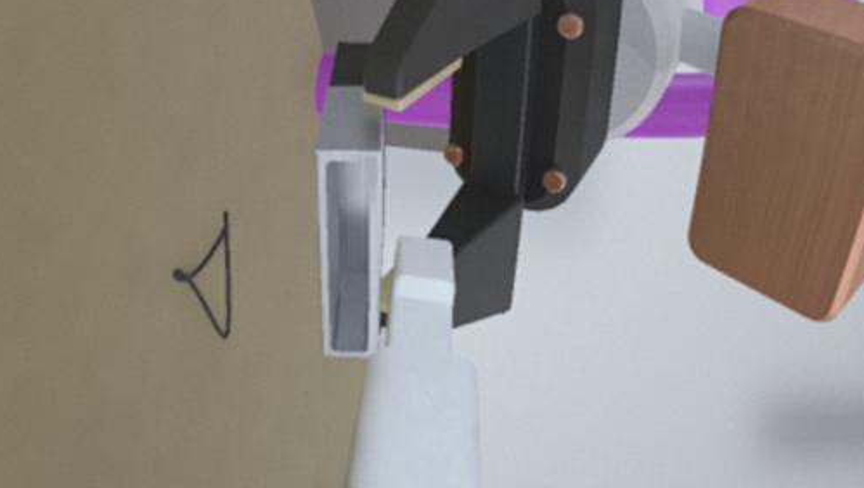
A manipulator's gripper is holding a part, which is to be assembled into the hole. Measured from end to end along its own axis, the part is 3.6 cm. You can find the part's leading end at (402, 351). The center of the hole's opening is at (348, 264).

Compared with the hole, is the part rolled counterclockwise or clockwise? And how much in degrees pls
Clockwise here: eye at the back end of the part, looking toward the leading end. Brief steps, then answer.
Across its leading end, its midline runs from (377, 347) to (426, 354)
Matched to the hole, that would run from (377, 350) to (427, 352)
So it's rolled about 7° clockwise
Final answer: Clockwise, 7°
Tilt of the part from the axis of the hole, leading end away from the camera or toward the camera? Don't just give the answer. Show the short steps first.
If it were straight, the part would be seen about 42° from end-on
It's seen about 40° from end-on
Its back end leans 42 - 40 = 2° toward the camera, so its leading end points away from the camera
Final answer: Away
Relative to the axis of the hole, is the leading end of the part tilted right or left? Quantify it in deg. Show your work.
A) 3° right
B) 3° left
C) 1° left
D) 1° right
Leading end at (402, 351)
10 mm back along its center line: (396, 416)
If it were straight, that would be at (401, 418)
The difference has a component of 4.8 px left
At about 10.4 px/mm, that's 4.8 / 10.4 = 0.5 mm
Its back end leans asin(0.5 / 10) = 3° that way, so its leading end points right
Final answer: A
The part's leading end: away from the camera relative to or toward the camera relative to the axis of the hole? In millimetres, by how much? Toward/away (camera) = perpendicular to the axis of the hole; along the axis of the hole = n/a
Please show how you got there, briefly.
Leading end at (402, 351), hole at (348, 264)
Gap along the axis ≈ 26.5 mm
Pushed straight in, it lands at (403, 218)
Its miss has a component of 48.9 px toward the camera
Scale that way ≈ 6.02 px/mm
Offset = 48.9 / 6.02 = 8.1 mm
Final answer: Toward, 8.1 mm
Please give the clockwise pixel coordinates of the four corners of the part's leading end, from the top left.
(398, 234), (452, 241), (404, 445), (359, 439)
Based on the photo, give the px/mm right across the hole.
7.2
